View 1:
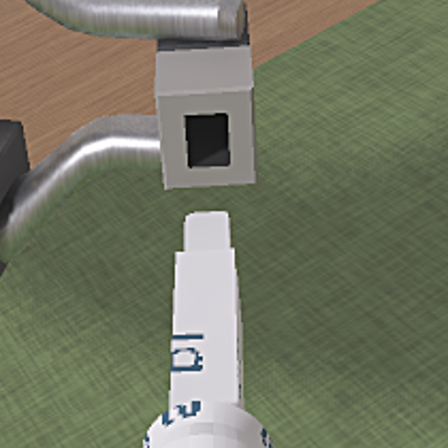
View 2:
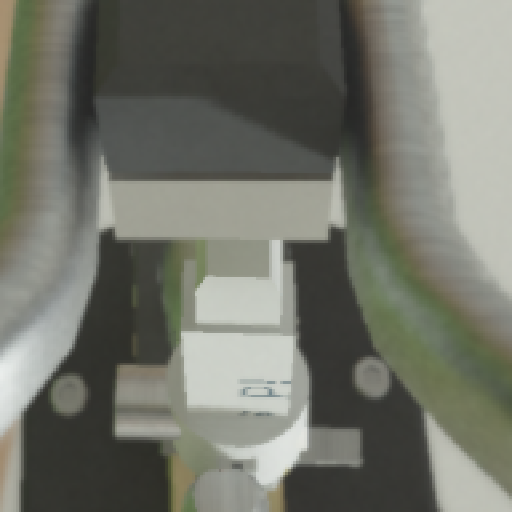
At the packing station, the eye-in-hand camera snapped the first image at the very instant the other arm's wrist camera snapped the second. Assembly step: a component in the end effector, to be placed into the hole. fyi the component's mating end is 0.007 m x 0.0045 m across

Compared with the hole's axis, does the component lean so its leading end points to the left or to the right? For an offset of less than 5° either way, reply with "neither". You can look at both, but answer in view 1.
neither

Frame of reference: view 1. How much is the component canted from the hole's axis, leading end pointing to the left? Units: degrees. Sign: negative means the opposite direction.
-1

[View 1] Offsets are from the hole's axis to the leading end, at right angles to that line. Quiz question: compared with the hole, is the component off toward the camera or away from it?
Toward it

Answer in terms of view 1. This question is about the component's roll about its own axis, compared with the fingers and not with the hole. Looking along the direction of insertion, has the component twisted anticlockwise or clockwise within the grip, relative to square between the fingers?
anticlockwise
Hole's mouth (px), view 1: (207, 140)
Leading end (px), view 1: (209, 231)
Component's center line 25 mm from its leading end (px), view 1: (208, 396)
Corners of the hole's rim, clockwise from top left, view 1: (183, 115), (227, 112), (230, 165), (188, 168)
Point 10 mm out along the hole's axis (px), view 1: (208, 187)
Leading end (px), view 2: (238, 255)
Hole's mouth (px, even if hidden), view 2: (220, 154)
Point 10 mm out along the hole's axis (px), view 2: (221, 208)
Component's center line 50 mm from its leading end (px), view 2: (237, 434)
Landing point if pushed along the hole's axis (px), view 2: (239, 154)
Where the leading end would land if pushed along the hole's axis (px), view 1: (207, 131)

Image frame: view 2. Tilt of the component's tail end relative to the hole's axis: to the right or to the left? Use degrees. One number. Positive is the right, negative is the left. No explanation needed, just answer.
0
